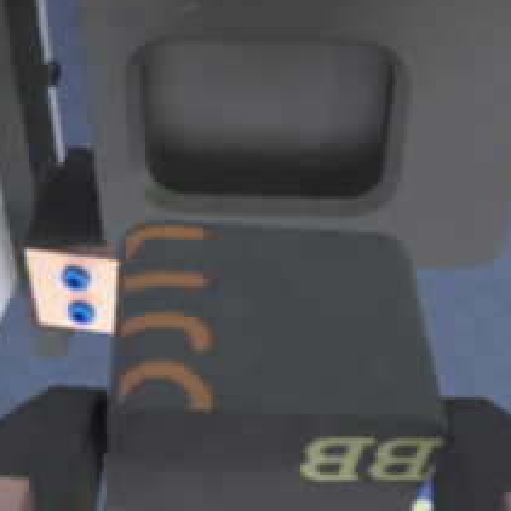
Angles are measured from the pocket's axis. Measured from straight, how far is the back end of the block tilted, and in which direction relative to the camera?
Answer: 3°, away from the camera

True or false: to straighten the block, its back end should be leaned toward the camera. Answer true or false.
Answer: true

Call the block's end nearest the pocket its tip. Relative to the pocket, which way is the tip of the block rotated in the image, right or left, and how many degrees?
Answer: Left, 5 degrees

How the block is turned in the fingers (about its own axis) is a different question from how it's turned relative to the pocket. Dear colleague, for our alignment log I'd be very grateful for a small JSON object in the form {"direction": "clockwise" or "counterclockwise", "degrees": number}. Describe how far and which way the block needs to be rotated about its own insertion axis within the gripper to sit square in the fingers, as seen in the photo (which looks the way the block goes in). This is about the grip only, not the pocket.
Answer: {"direction": "counterclockwise", "degrees": 7}

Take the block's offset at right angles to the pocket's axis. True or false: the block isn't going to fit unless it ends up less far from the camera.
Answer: True

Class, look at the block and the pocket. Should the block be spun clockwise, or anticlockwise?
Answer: anticlockwise

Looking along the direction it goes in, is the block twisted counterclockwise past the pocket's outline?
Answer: No.

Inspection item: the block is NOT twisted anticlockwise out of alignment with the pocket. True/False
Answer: True
